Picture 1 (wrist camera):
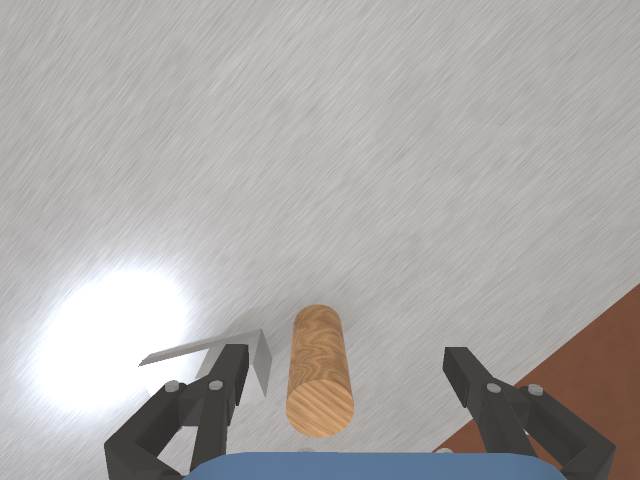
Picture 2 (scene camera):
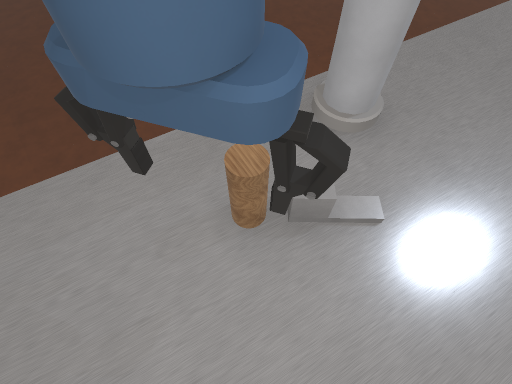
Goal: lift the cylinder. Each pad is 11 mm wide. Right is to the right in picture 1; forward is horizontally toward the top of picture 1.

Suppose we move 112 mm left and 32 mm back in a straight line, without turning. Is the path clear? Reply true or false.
true
